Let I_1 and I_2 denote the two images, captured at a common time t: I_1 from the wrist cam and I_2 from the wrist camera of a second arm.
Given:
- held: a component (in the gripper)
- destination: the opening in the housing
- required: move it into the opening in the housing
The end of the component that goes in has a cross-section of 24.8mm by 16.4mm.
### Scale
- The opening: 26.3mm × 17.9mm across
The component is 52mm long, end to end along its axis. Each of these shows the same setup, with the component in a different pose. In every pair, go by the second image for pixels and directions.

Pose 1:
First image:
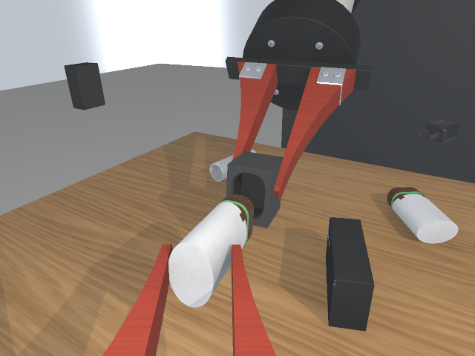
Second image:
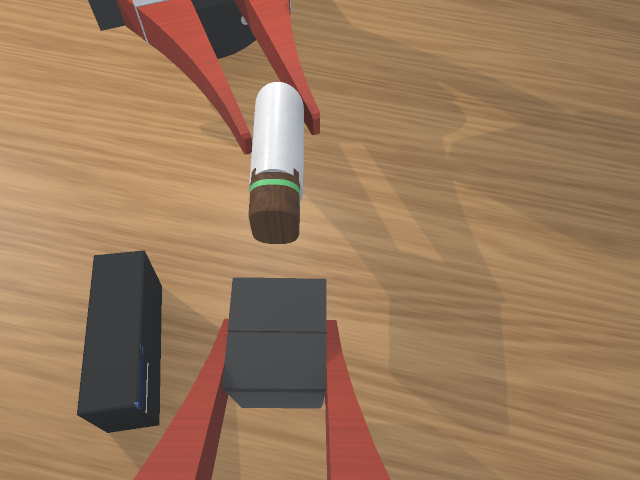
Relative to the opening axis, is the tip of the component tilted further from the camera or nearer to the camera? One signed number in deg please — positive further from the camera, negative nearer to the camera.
0
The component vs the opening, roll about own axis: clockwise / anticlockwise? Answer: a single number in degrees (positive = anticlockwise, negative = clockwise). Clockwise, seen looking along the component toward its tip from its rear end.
0

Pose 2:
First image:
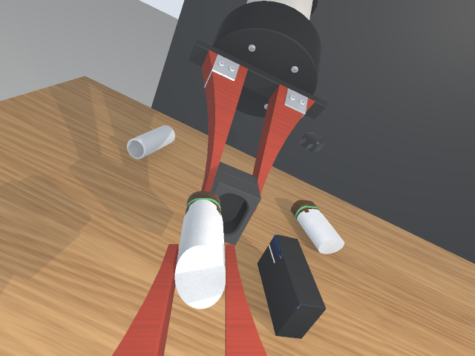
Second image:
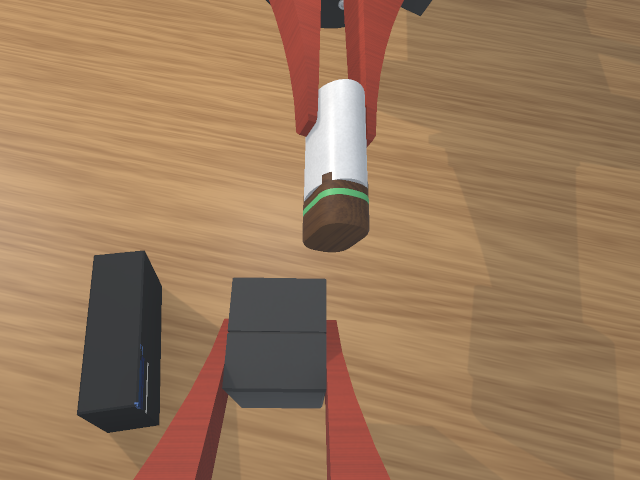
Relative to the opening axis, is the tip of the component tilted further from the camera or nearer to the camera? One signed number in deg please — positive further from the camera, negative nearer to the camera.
4
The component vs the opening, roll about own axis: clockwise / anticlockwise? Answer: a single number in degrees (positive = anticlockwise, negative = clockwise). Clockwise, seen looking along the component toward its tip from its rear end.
23

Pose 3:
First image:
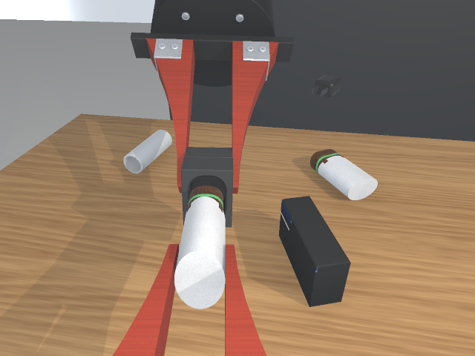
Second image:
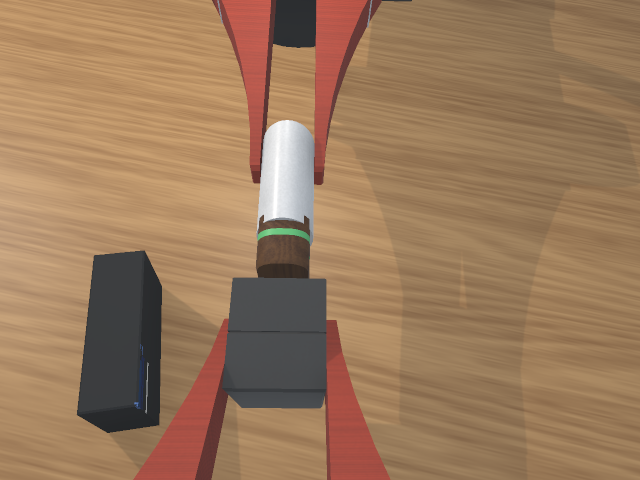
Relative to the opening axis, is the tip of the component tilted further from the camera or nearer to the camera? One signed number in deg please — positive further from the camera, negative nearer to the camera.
0
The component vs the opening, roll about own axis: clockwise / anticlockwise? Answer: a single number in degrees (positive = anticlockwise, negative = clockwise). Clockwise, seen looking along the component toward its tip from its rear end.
0

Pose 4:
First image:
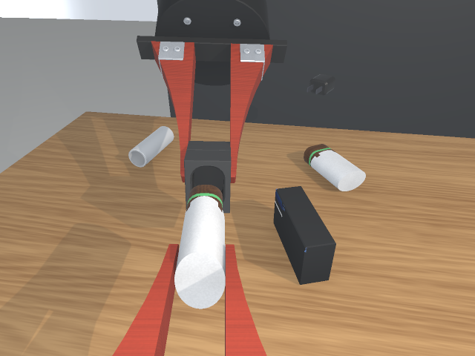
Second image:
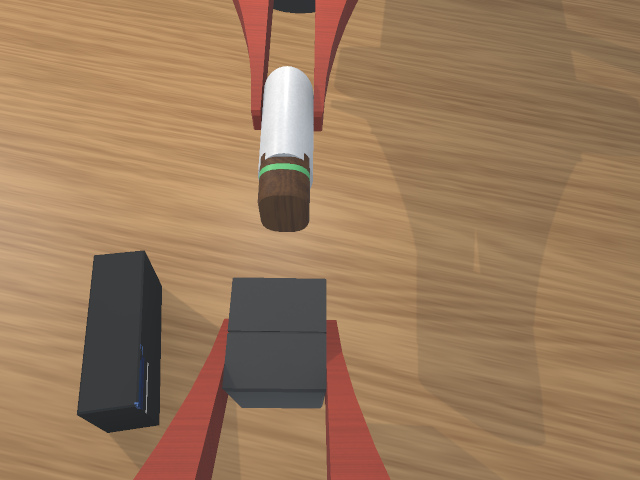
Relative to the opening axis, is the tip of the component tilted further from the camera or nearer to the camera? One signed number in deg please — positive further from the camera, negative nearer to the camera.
-1
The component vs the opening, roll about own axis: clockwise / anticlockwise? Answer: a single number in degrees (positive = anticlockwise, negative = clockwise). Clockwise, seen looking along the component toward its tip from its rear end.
0

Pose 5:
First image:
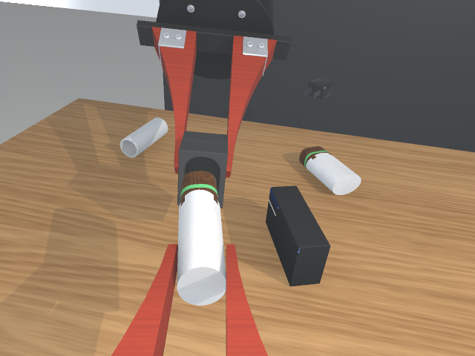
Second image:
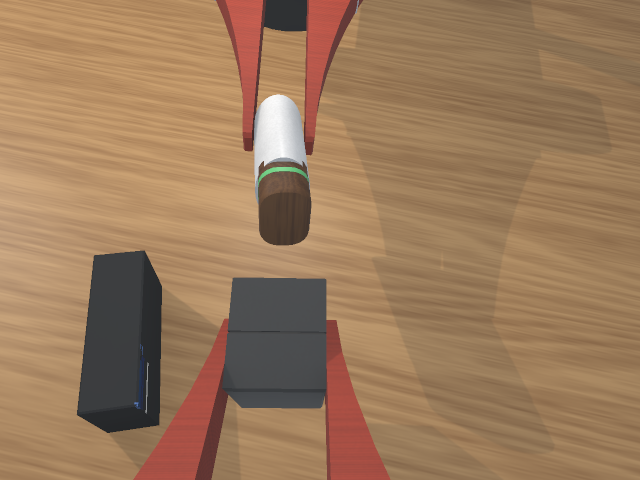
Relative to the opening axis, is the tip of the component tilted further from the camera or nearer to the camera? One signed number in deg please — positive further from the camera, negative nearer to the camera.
-17
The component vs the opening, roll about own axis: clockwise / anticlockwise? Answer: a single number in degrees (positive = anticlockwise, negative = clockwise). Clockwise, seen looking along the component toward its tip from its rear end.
4
